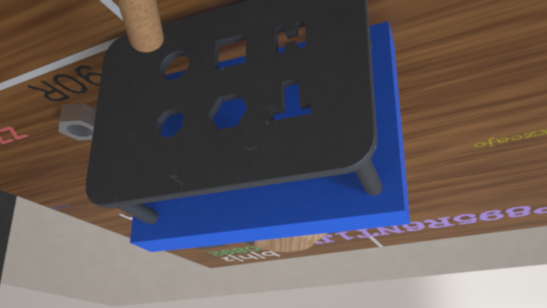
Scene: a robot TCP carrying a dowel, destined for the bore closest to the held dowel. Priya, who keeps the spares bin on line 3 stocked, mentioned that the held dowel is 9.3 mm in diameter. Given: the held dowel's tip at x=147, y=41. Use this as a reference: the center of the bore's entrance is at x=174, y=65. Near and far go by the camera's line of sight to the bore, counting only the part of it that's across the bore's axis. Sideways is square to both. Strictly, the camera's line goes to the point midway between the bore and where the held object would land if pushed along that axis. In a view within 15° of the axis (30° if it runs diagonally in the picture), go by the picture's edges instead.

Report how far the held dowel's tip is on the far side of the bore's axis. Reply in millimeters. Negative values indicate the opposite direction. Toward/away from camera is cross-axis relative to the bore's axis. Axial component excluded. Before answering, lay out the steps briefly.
Tip at x=147, y=41, bore at x=174, y=65
Gap along the axis ≈ 13.7 mm
Pushed straight in, it lands at x=174, y=69
Its miss has a component of 2.8 px toward the camera
Scale that way ≈ 2.38 px/mm
Offset = 2.8 / 2.38 = 1.2 mm
So: -1.2
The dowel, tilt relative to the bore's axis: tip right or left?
Left
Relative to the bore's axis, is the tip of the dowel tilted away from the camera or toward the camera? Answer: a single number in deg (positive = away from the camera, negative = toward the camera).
17
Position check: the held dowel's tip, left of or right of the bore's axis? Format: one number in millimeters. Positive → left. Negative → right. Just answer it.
1.0
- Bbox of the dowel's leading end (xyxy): [135, 31, 159, 51]
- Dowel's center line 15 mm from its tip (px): x=137, y=1
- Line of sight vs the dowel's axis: 39°
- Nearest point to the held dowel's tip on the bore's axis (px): x=147, y=36
